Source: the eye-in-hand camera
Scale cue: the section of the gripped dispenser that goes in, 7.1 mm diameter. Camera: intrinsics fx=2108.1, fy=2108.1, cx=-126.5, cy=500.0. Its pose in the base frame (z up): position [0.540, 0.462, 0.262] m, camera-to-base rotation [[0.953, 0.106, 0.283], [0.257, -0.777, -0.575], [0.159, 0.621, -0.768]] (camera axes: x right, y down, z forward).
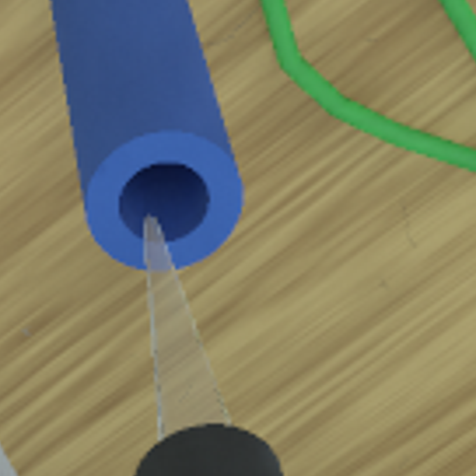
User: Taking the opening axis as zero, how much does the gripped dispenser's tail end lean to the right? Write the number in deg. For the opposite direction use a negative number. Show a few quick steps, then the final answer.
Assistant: Leading end at (150, 222)
30 mm back along its center line: (186, 389)
If it were straight, that would be at (186, 389)
The difference has a component of 0.0 px to the left
At about 11.53 px/mm, that's 0.0 / 11.53 = 0.0 mm
Its tail end leans asin(0.0 / 30) = 0° that way
=> 0
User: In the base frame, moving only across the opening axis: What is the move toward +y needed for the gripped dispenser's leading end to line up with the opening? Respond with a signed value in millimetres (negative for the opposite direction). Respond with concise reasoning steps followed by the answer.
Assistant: Move to the right ≈ 1.8 mm, along [0.85, 0.51, 0.14]
Move further from the camera ≈ 3.3 mm, along [0.50, -0.86, 0.08]
y: 1.8 × 0.51 + 3.3 × -0.86 = -1.9 mm
=> -1.9
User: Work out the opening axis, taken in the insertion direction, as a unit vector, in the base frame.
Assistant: [0.16, 0.00, -0.99]
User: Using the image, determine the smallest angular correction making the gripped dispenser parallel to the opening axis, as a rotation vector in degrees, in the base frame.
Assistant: [0, 0, 0]
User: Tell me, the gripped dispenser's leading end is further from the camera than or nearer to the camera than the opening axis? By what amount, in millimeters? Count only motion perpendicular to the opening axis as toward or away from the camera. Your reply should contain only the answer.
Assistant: 3.3 mm nearer
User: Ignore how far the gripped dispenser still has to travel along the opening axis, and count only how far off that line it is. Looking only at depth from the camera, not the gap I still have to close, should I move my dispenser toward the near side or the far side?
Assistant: Toward the far side.
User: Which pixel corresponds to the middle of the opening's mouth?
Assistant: (164, 202)
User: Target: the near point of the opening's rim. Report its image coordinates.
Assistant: (155, 163)
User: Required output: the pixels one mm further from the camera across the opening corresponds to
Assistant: 8.5
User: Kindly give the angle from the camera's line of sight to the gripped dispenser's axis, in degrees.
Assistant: 30
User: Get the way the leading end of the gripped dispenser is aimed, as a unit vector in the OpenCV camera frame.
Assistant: [0.00, -0.59, 0.80]
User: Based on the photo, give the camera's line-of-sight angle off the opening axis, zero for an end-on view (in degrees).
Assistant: 29
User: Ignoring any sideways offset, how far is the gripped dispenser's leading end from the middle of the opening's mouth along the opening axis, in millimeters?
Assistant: 9.0 mm
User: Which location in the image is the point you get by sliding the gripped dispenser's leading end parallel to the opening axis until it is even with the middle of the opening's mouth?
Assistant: (140, 179)
